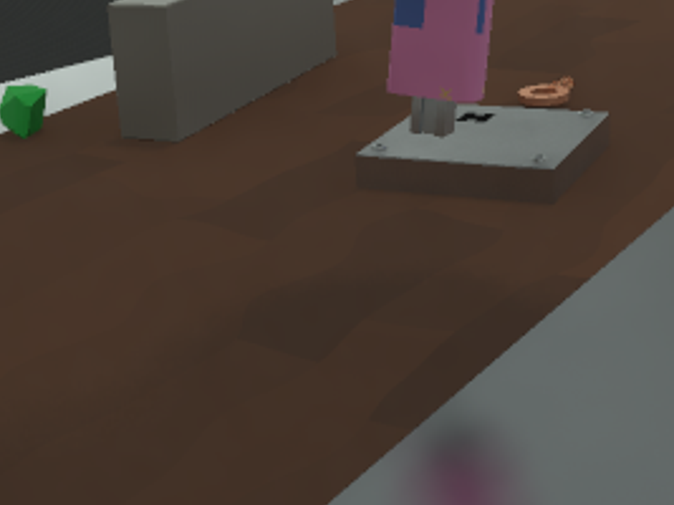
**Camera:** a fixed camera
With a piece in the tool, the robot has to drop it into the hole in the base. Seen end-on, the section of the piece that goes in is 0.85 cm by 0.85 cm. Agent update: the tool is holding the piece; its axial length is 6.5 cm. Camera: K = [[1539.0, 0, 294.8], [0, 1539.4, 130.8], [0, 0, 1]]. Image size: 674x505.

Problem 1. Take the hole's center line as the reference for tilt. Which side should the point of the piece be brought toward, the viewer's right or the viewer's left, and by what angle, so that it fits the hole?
The viewer's right, 8°

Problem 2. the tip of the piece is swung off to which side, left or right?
left
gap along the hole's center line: 27.2 mm
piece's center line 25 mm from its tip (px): [441, 28]
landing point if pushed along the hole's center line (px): [437, 240]
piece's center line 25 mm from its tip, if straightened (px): [426, 30]

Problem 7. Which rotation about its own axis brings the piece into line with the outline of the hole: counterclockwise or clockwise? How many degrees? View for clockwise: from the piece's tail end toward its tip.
Unclear from this view: probably between 16° clockwise and 17° counterclockwise. A closer look or another angle would help.
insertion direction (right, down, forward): [0.07, 0.96, 0.27]
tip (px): [431, 132]

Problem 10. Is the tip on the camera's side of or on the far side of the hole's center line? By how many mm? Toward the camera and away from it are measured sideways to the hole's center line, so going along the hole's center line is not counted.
Can't tell exactly from this view: probably between 113.0 mm to the camera's side and 100.0 mm to the camera's side. I'd look again from closer, or from another side.

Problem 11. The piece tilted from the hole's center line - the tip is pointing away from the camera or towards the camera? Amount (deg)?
towards, 7°
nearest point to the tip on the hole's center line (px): [471, 31]
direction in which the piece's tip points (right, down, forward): [-0.08, 0.98, 0.17]
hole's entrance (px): [475, 117]
